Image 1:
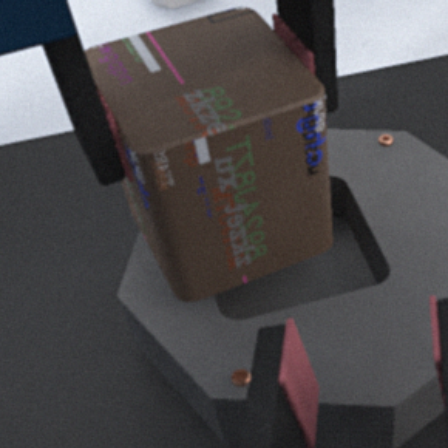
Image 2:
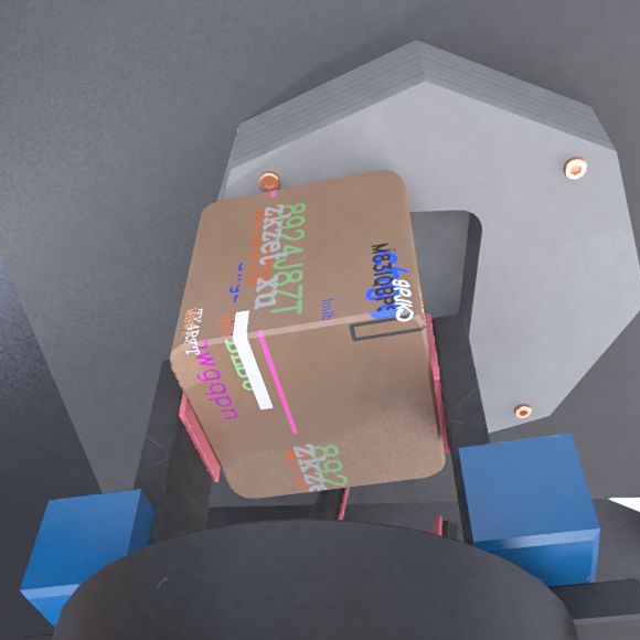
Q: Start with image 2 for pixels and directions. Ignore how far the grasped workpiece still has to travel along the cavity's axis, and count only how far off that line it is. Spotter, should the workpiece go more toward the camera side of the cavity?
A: No

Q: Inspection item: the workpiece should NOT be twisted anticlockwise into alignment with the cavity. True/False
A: True

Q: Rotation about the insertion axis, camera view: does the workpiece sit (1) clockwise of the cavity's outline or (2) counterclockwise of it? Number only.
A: 2

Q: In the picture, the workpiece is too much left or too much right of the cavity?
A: Too much left

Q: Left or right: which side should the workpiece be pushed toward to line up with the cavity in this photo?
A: right

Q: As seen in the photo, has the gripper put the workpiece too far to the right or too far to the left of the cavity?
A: It has put it too far to the left.
